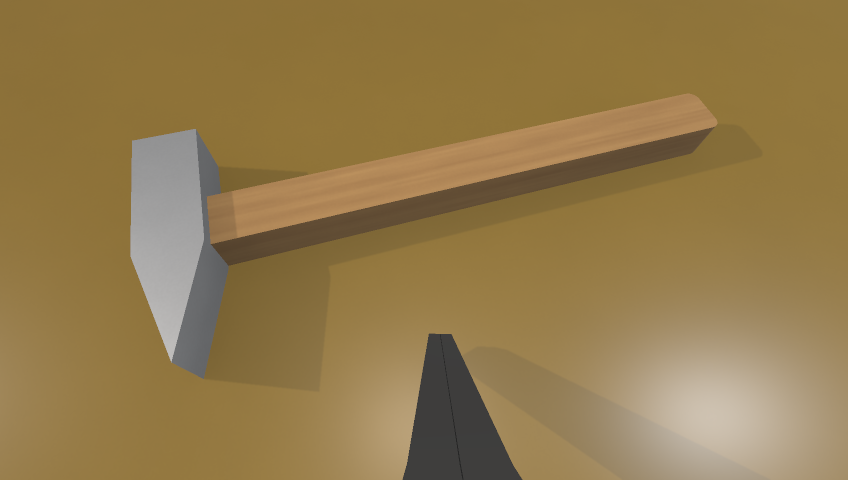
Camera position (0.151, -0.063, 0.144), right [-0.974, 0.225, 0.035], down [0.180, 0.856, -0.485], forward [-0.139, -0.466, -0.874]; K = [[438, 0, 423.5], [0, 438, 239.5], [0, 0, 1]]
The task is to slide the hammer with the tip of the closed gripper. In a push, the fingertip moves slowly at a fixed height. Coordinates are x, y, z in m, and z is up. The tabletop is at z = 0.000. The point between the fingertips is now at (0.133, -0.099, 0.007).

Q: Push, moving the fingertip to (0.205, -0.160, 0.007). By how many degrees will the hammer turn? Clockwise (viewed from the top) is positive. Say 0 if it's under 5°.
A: 0

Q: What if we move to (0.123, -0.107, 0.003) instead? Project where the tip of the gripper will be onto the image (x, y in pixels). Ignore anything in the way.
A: (462, 318)

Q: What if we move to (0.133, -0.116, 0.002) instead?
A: (426, 300)

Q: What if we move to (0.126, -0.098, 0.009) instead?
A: (461, 340)

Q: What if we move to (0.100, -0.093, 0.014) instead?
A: (550, 332)
